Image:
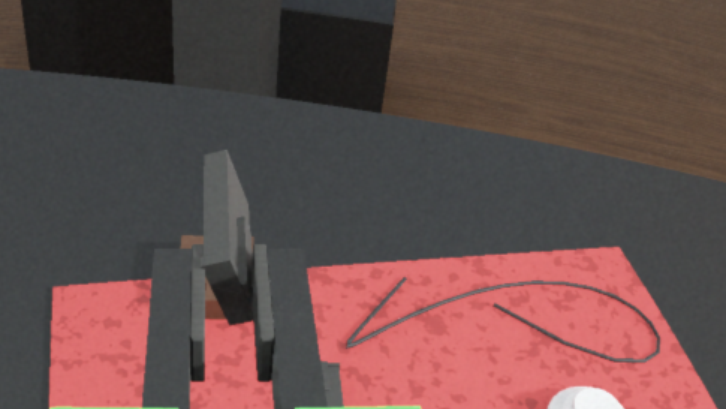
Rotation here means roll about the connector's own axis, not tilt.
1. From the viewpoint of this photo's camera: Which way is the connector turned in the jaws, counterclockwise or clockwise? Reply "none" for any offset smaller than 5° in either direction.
Counterclockwise

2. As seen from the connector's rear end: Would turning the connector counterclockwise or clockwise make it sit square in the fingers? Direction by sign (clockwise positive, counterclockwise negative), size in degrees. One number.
17.7

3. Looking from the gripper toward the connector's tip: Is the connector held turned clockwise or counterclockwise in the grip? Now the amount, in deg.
Counterclockwise, 17.7°
